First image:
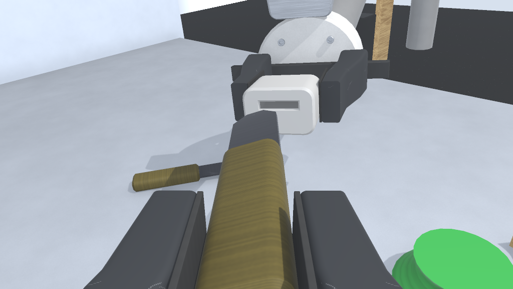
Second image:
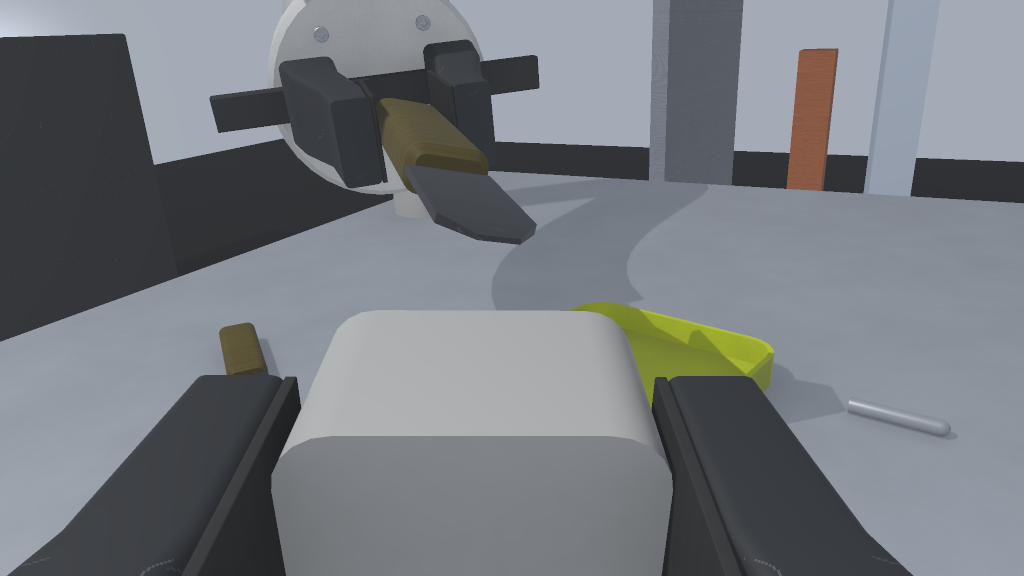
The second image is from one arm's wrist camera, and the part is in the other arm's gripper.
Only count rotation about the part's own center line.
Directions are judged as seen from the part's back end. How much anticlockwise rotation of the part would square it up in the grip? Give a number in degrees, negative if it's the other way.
-17.3
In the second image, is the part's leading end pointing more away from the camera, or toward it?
toward
